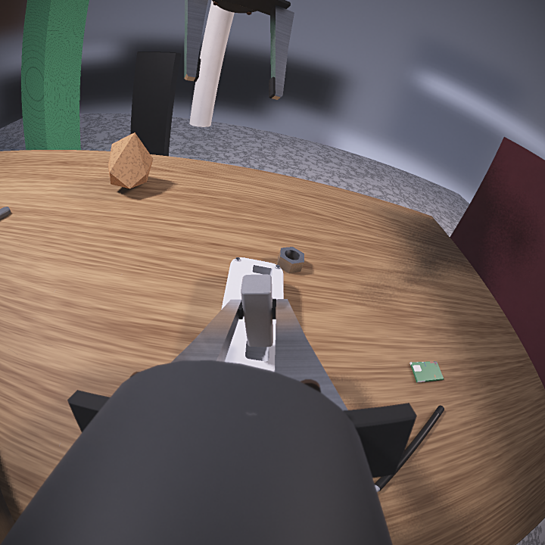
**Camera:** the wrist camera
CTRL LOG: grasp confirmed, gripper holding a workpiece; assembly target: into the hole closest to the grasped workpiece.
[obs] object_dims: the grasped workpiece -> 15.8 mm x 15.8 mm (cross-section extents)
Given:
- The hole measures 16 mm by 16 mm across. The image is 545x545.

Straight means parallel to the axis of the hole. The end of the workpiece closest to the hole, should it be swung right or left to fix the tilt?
It should be swung left.
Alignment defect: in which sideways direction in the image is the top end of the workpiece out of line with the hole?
Left
